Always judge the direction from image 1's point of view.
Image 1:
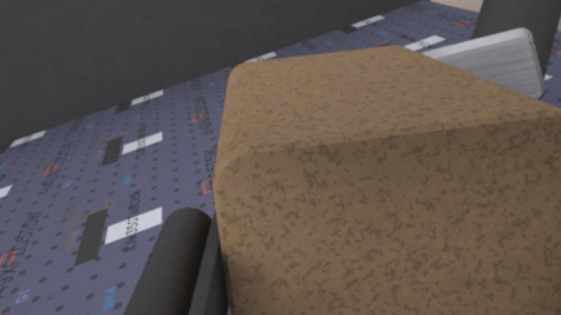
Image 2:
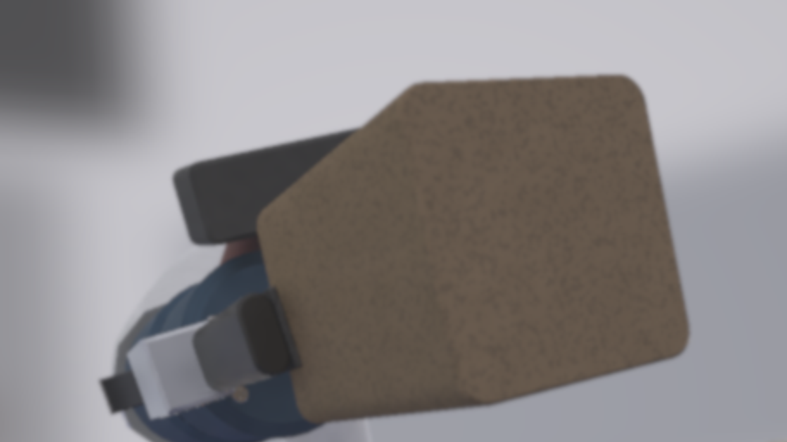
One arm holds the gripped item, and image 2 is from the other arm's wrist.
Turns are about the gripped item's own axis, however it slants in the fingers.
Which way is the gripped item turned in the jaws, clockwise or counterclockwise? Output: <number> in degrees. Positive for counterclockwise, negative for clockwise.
6.2
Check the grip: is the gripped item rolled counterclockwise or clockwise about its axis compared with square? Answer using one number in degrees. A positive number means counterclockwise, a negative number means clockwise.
6.2
